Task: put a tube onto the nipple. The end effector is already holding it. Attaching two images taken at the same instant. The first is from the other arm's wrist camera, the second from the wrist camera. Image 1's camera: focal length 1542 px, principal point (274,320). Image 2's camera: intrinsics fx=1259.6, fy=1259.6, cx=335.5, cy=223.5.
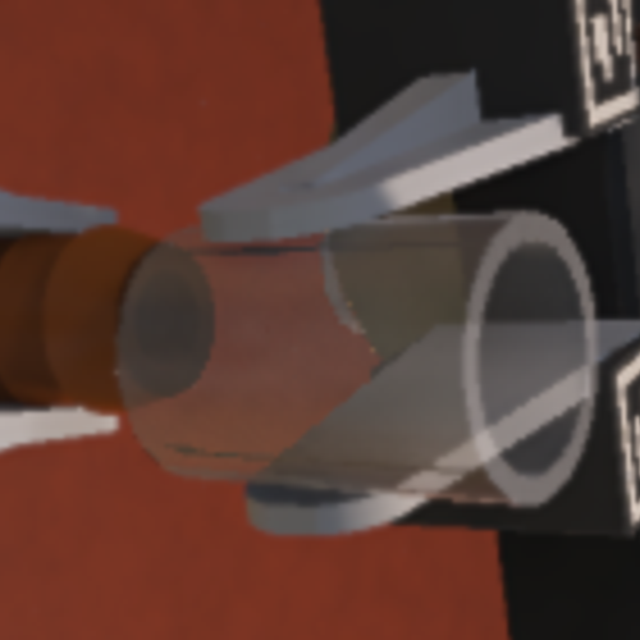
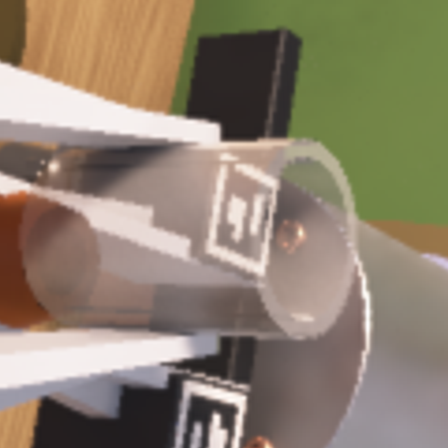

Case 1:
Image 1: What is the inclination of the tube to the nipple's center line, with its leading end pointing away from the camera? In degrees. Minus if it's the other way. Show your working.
If it were straight, the tube would be seen about 51° from end-on
It's seen about 51° from end-on
Its tail end leans 51 - 51 = 0°
Final answer: 0
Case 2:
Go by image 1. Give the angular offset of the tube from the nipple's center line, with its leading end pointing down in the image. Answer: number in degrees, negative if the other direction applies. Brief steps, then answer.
Leading end at (198,351)
30 mm back along its center line: (525,358)
If it were straight, that would be at (525,357)
The difference has a component of 1.1 px down in the image
At about 13.99 px/mm, that's 1.1 / 13.99 = 0.1 mm
Its tail end leans asin(0.1 / 30) = 0° that way
Final answer: 0
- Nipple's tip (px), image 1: (167,319)
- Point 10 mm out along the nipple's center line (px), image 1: (263,319)
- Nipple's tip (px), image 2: (63,260)
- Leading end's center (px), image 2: (83,238)
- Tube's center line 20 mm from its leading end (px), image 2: (223,238)
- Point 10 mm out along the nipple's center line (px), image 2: (129,262)
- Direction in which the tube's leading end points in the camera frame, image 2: [-0.86, 0.00, 0.51]
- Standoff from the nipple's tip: 2.9 mm
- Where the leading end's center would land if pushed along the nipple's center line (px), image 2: (64,237)
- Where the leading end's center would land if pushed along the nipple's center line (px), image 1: (171,351)
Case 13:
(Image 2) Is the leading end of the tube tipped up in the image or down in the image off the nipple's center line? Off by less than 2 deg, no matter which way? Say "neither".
neither
